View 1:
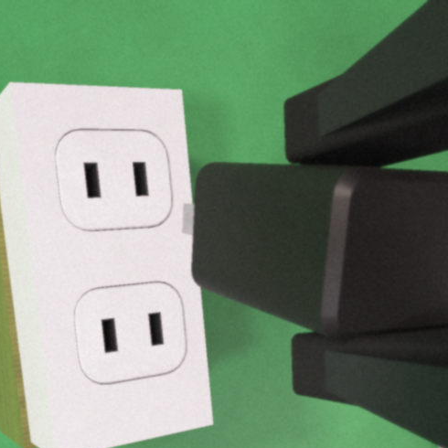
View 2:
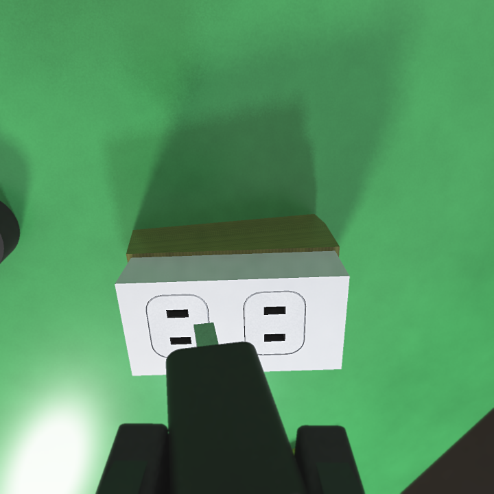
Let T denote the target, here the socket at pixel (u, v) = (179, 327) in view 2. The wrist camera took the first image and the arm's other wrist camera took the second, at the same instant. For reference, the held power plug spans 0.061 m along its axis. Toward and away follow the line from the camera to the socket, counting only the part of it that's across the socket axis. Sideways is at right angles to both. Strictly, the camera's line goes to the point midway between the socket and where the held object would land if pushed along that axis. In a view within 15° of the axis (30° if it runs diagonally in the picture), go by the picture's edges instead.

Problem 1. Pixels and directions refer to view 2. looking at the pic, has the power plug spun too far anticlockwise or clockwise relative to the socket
clockwise

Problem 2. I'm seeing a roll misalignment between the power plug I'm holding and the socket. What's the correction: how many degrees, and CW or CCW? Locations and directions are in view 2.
3° CCW

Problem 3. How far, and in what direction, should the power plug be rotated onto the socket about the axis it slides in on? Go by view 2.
3 degrees counterclockwise

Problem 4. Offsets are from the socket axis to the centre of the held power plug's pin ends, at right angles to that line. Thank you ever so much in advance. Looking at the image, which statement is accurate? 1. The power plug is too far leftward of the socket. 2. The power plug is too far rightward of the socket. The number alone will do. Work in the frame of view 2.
2

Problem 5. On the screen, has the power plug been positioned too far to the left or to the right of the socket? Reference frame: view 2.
It has been positioned too far to the right.

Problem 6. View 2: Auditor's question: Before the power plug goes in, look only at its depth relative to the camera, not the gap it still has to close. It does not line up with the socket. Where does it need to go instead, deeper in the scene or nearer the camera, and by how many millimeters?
Deeper in the scene, 14 mm

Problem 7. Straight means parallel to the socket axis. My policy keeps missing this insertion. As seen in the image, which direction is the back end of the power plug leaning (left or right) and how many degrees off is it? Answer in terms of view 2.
Right, 12 degrees
